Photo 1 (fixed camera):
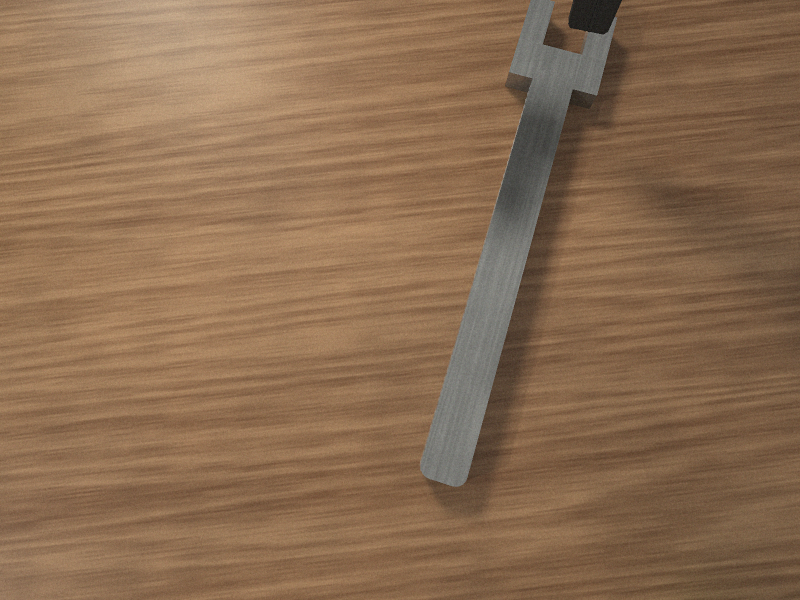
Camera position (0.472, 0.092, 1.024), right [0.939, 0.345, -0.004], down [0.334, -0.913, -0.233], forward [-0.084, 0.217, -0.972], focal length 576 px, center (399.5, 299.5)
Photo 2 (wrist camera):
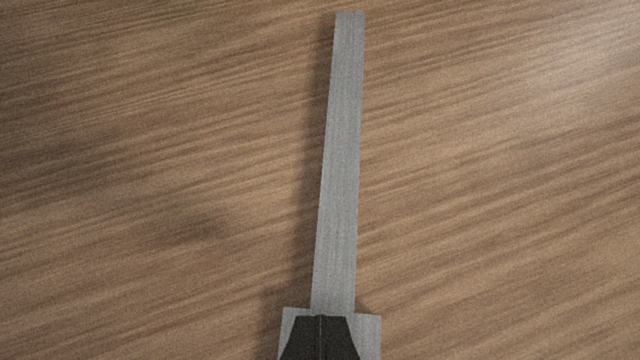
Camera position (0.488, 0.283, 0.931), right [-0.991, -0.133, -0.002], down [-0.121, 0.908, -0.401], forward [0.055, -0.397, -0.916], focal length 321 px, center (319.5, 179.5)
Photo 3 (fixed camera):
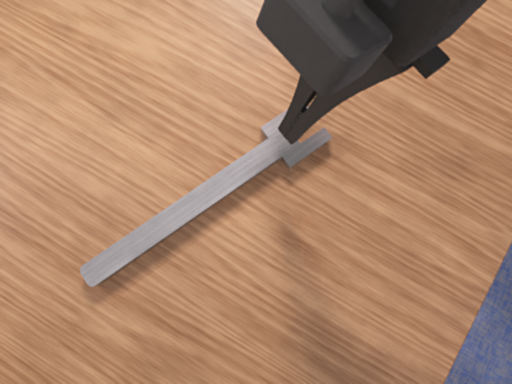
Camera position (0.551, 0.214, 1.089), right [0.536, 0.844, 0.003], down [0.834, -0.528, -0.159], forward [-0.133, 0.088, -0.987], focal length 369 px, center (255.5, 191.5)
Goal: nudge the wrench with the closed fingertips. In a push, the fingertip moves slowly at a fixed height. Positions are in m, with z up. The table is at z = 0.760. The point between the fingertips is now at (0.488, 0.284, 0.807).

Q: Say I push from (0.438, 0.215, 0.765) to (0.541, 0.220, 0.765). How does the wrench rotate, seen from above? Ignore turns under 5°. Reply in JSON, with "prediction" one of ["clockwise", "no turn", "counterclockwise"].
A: {"prediction": "clockwise"}
